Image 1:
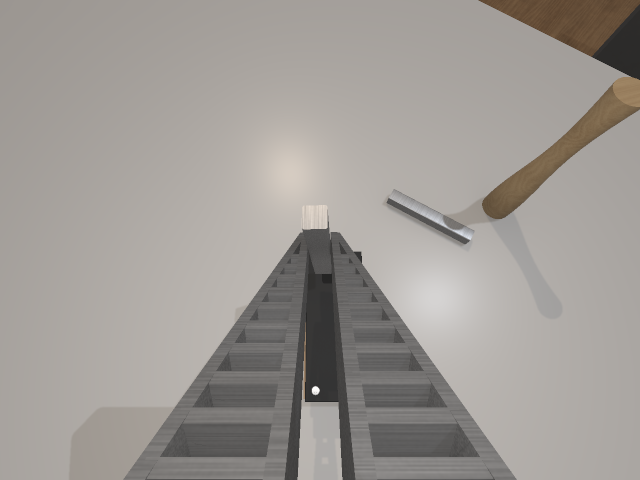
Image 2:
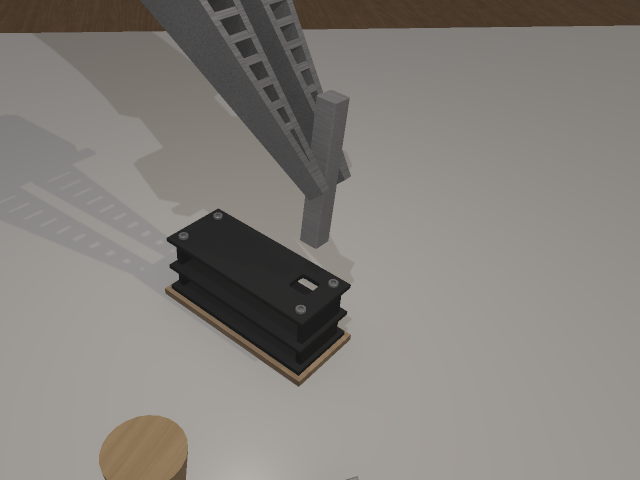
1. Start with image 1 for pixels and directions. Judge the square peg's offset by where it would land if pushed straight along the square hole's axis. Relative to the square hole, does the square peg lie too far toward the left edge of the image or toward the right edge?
It lies too far toward the left edge.
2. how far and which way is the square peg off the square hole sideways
4.5 mm left
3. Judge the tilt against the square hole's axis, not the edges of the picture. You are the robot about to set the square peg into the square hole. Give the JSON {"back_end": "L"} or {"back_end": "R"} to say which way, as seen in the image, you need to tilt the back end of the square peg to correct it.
{"back_end": "R"}
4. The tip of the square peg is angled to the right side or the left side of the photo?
It is angled to the right side.
